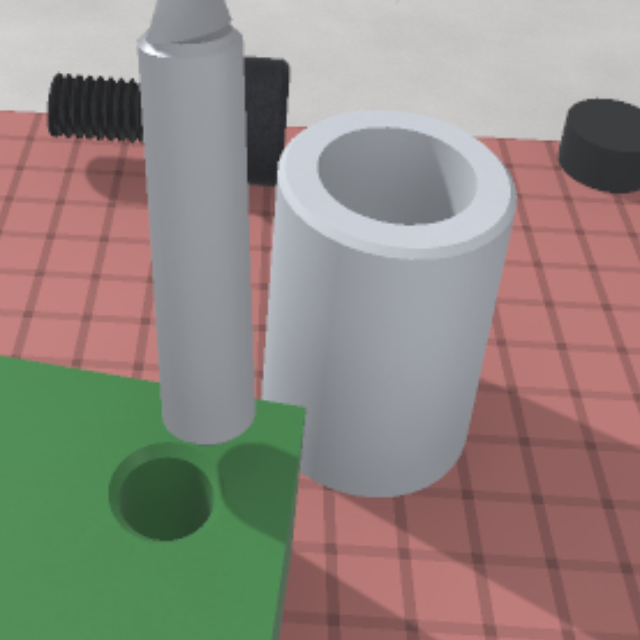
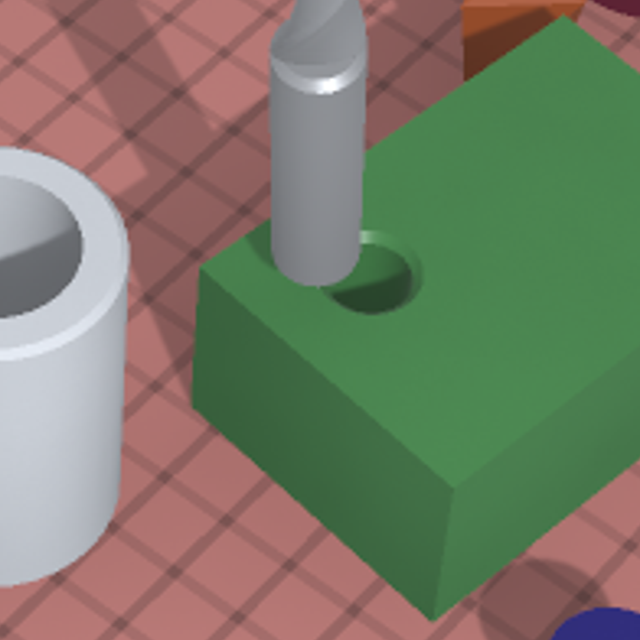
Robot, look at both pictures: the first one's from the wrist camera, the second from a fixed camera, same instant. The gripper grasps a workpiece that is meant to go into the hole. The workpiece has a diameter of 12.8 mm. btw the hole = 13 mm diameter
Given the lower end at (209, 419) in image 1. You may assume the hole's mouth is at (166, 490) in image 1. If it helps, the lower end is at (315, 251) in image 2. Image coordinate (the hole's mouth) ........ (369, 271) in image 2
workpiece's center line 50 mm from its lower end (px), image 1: (192, 85)
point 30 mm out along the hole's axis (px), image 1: (167, 331)
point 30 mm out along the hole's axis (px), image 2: (385, 138)
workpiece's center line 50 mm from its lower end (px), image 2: (318, 74)
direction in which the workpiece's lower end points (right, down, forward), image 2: [0.00, 0.52, 0.86]
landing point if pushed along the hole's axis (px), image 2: (313, 280)
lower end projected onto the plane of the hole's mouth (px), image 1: (207, 452)
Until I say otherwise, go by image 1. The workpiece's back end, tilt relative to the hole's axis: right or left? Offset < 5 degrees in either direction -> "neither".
neither
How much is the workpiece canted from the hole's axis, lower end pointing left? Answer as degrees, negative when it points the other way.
-4
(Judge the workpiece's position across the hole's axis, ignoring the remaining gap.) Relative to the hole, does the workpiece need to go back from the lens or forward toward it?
Forward toward the lens, 6 mm.
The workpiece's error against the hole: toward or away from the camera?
Away
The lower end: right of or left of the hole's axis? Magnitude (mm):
right, 6 mm
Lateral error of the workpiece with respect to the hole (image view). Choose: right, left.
Right
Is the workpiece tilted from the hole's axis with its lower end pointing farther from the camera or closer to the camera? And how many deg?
closer, 11 degrees
